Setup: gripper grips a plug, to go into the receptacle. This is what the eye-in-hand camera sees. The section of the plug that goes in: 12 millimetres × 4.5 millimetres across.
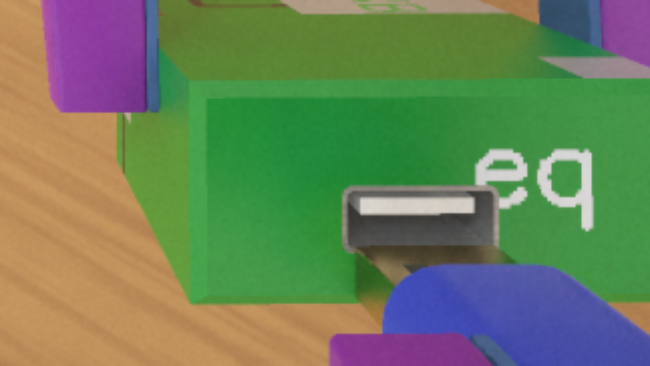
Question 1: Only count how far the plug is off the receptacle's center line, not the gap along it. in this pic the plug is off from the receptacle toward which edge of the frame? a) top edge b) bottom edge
b
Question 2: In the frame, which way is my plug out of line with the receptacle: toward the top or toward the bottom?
bottom
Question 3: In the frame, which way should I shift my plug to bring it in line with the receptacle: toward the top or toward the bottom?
top
